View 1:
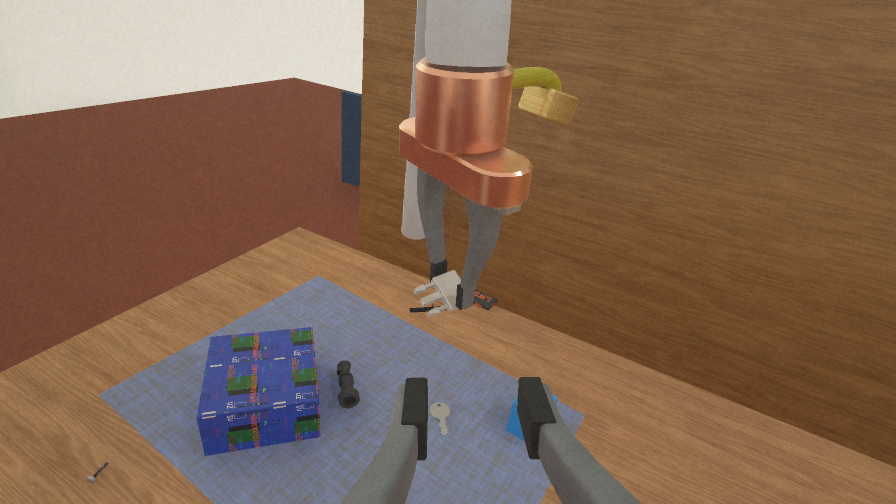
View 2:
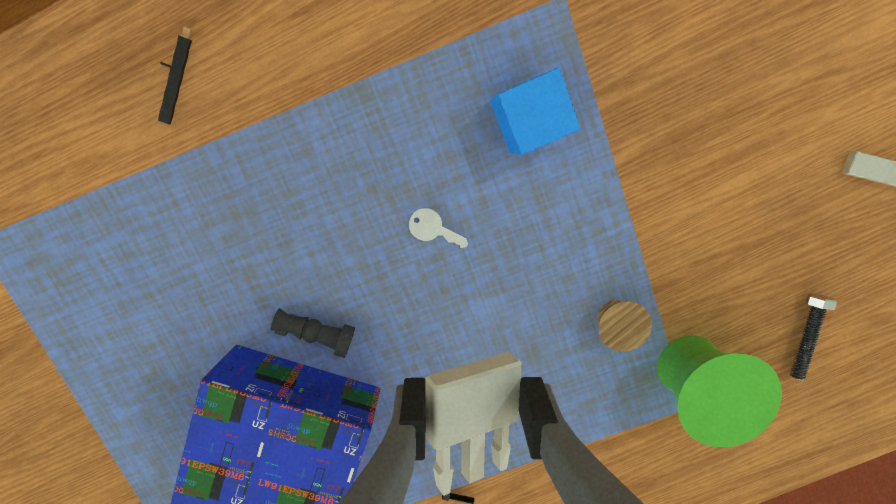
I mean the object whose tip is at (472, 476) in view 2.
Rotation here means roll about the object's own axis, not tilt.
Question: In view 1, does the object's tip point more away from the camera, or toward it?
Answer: Toward

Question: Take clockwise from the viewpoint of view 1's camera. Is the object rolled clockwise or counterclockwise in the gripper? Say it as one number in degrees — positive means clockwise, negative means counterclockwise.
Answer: 27

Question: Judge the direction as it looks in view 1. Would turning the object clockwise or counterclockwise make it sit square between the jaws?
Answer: Counterclockwise

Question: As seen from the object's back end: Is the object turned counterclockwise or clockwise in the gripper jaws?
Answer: Counterclockwise
